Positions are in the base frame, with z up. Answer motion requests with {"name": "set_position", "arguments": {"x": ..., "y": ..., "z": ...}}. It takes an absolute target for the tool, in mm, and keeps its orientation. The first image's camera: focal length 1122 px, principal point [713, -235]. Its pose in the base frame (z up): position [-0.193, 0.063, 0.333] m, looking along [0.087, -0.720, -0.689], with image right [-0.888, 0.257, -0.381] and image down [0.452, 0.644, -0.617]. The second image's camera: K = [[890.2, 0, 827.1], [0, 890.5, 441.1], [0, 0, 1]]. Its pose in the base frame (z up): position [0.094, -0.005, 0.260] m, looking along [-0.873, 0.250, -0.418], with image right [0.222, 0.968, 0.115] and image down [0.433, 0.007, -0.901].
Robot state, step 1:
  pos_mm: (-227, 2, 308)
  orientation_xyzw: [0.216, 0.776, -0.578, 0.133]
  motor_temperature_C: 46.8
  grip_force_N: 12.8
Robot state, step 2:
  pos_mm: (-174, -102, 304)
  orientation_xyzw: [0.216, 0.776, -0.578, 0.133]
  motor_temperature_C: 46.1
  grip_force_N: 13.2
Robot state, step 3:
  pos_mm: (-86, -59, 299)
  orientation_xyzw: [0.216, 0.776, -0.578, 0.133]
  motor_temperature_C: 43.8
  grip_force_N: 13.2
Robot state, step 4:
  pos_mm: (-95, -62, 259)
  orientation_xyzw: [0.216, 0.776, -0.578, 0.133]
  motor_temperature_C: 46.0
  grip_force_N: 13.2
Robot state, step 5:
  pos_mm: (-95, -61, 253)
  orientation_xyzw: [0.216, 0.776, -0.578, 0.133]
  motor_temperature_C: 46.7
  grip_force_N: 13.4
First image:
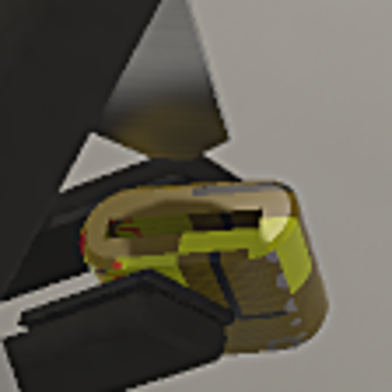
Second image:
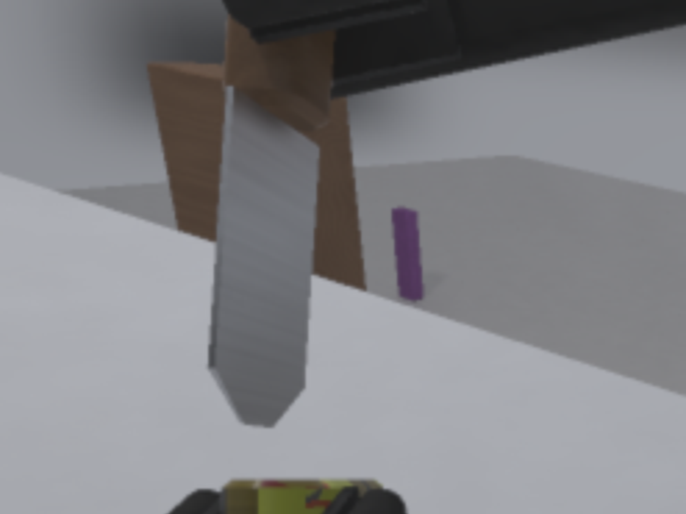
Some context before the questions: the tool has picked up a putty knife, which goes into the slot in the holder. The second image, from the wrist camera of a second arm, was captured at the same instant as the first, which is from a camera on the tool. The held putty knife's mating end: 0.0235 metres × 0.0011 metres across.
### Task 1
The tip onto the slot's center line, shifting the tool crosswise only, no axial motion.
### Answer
{"name": "set_position", "arguments": {"x": -96, "y": -53, "z": 252}}

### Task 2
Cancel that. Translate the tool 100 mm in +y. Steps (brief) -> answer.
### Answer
Now at (-95, -61, 253)
Move by (0, 100, 0)
x: -95 + 0 = -95
y: -61 + 100 = 39
z: 253 + 0 = 253
Answer: {"name": "set_position", "arguments": {"x": -95, "y": 39, "z": 253}}

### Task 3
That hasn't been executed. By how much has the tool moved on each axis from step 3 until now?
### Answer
(-9, -2, -46)
